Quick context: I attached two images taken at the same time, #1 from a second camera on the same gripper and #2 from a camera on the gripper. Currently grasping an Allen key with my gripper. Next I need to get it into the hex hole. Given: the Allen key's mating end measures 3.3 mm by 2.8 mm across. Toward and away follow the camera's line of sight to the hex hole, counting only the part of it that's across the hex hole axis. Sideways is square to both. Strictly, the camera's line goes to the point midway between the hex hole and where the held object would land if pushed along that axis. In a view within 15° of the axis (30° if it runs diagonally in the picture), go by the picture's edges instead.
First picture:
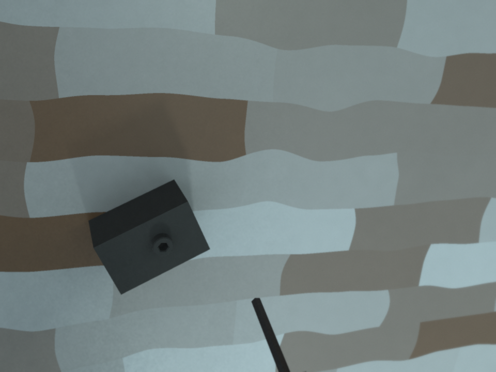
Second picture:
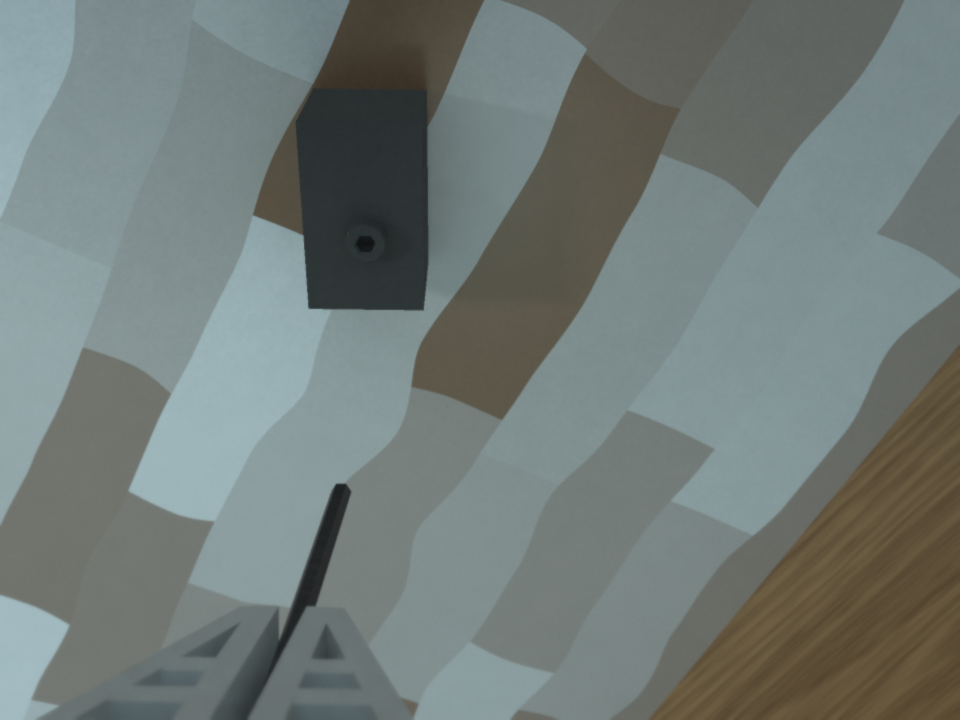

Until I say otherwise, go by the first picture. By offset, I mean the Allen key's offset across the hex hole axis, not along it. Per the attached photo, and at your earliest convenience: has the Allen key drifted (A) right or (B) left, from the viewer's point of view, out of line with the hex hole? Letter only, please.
A
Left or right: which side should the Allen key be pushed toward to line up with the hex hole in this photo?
left
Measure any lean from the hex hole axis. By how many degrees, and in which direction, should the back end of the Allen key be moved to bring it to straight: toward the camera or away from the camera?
2°, toward the camera
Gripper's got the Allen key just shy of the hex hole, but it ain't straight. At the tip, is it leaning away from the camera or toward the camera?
Toward
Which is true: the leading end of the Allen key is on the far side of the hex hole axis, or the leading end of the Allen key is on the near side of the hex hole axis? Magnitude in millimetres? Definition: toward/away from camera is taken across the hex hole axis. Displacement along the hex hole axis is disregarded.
0.0 mm
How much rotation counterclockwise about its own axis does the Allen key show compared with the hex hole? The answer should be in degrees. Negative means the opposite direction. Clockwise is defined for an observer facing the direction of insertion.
-1
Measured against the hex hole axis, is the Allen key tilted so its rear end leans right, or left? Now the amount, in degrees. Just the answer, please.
7° left
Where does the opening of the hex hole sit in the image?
(163, 247)
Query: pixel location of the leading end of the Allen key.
(256, 301)
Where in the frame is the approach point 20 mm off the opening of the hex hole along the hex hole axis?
(174, 272)
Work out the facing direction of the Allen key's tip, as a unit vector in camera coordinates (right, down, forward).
[-0.24, -0.44, 0.87]
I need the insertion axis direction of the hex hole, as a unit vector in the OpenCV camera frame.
[-0.33, -0.35, 0.88]
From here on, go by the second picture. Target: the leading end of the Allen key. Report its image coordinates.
(341, 490)
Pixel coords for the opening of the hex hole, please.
(365, 244)
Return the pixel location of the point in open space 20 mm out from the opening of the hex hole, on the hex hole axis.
(355, 286)
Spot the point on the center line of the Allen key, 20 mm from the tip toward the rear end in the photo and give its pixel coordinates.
(319, 557)
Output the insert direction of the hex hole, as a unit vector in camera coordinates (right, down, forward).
[0.00, -0.48, 0.88]
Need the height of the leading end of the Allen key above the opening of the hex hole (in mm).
57.3
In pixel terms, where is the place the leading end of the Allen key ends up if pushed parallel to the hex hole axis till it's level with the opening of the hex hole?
(372, 329)
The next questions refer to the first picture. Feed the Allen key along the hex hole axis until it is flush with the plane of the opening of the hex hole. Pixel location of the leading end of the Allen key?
(206, 223)
